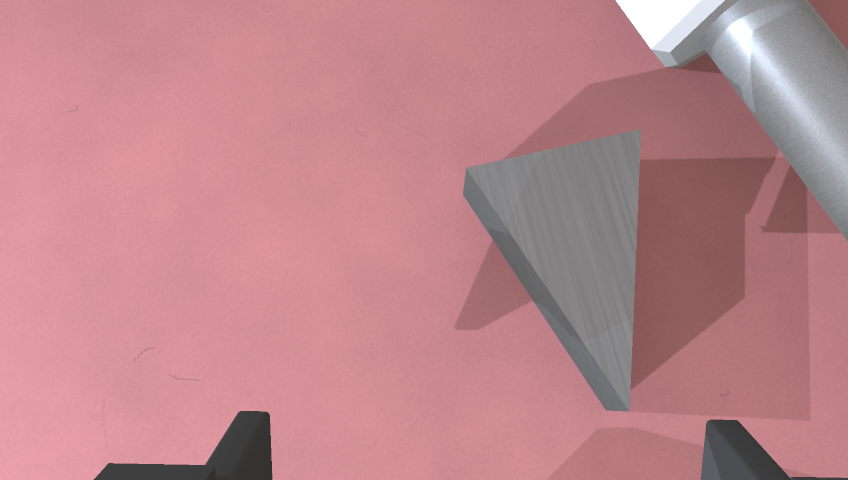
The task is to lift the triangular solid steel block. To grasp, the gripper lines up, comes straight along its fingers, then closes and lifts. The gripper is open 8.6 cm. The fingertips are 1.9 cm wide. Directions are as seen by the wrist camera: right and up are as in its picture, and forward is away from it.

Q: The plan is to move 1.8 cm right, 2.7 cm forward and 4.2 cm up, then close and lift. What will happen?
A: It's held firmly, and lifts cleanly.

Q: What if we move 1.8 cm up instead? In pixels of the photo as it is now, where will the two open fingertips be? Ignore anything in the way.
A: (273, 366) and (699, 373)

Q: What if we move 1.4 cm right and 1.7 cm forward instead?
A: (352, 429) and (732, 436)
